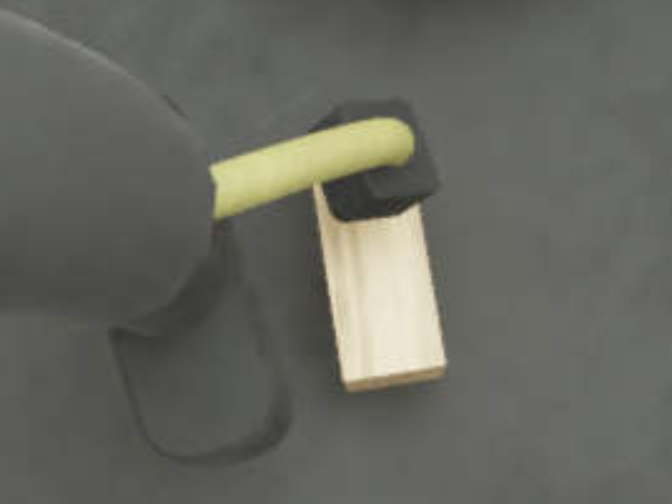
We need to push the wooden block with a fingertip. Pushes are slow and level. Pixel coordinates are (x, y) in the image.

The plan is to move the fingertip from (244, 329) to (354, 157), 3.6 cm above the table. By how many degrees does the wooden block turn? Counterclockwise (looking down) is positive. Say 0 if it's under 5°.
-22
